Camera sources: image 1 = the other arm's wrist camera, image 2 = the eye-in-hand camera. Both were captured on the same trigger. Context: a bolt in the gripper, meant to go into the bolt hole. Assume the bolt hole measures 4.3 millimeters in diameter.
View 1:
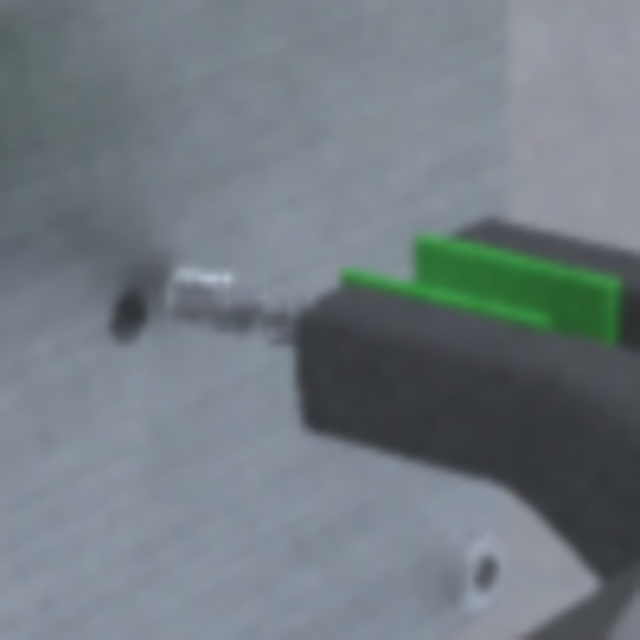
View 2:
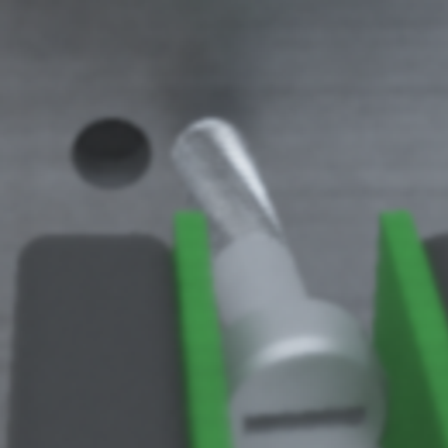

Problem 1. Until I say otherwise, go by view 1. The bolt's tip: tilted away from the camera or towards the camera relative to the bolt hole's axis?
towards

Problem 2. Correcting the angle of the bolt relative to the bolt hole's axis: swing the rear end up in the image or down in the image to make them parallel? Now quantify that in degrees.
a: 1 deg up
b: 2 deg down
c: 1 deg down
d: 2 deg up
b

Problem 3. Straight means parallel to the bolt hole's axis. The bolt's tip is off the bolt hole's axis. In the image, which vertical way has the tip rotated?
Down

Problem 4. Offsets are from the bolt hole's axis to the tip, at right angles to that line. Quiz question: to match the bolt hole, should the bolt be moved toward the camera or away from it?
Toward it

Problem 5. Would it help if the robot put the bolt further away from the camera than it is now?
No

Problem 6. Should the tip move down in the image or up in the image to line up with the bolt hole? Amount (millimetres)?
2.5 mm down
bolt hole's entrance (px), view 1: (129, 318)
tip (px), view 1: (178, 295)
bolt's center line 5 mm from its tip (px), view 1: (237, 308)
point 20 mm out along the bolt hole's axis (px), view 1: (354, 379)
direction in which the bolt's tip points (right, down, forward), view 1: [-0.90, -0.18, 0.41]
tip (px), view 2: (209, 152)
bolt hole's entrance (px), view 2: (111, 153)
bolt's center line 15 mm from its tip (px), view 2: (268, 318)
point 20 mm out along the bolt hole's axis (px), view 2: (119, 383)
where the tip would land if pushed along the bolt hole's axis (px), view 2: (208, 149)
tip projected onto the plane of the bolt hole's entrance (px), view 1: (174, 294)

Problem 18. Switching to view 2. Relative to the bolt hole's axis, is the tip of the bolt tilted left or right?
left
